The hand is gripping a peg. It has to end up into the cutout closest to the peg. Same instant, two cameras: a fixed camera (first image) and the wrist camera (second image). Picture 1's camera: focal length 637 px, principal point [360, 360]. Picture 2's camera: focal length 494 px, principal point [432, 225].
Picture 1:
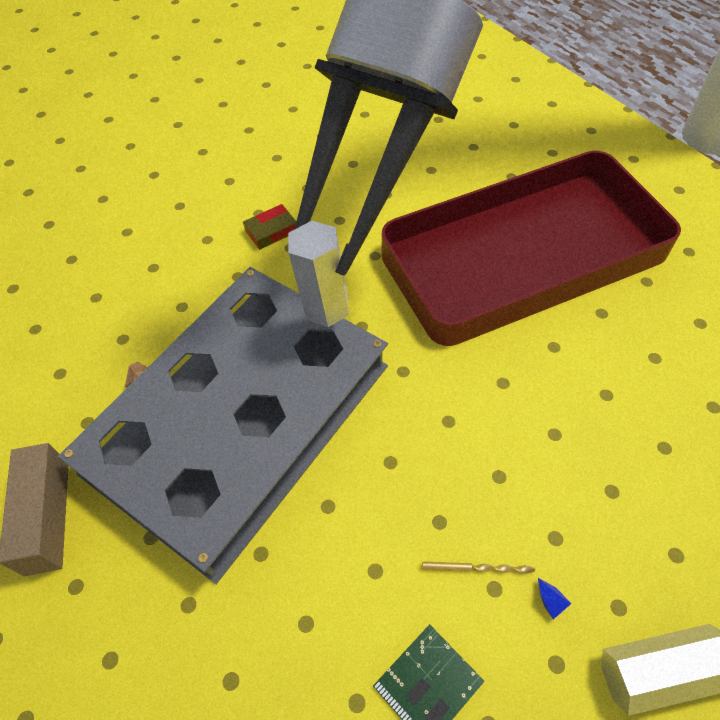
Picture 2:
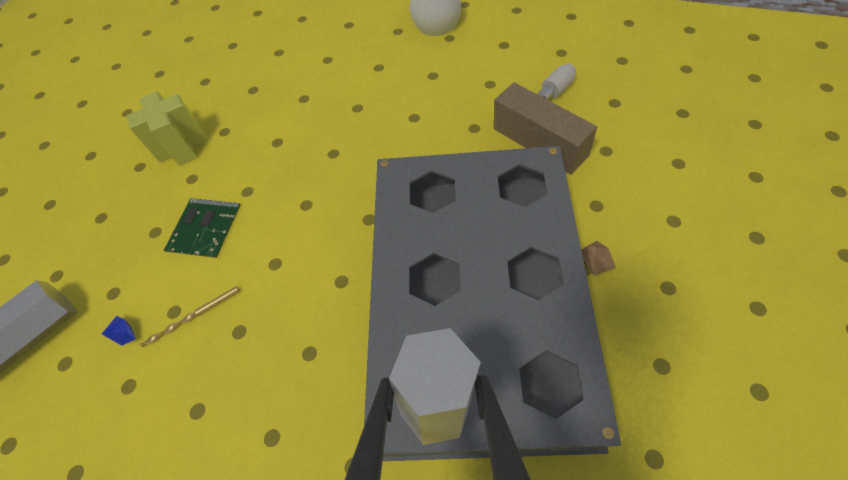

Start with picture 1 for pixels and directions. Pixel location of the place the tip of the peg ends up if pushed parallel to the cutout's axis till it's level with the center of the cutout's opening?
[330, 331]

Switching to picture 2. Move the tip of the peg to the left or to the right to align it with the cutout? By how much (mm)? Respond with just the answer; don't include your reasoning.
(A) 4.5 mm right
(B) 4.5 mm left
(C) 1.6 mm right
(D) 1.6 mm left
D

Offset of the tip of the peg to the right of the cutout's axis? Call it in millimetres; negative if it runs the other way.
1.6

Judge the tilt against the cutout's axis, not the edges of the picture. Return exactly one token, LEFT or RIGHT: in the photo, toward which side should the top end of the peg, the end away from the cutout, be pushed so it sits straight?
LEFT

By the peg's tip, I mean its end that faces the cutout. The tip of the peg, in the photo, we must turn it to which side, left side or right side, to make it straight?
right

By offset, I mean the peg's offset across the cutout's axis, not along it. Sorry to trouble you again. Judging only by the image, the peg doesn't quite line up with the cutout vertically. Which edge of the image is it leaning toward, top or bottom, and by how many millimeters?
Bottom, 15.6 mm

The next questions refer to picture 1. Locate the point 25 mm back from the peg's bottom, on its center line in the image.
[321, 282]

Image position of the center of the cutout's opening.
[318, 347]

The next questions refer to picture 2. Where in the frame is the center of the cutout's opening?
[437, 388]

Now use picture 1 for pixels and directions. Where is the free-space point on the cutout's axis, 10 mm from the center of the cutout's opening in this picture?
[317, 339]

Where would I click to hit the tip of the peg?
[327, 307]

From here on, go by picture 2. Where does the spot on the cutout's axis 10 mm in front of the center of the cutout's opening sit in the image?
[435, 383]

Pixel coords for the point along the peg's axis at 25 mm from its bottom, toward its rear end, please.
[435, 395]

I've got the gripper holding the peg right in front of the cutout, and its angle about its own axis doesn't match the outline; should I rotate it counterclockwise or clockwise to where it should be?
Rotate it 21° counterclockwise.

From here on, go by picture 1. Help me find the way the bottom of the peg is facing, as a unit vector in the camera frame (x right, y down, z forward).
[0.10, 0.57, 0.82]

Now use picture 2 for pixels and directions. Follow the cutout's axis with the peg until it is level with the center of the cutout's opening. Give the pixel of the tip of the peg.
[440, 419]

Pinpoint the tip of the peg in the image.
[435, 408]

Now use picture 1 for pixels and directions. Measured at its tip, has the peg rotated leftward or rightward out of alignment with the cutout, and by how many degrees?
Rightward, 3°

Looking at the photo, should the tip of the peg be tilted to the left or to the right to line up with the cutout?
To the left.
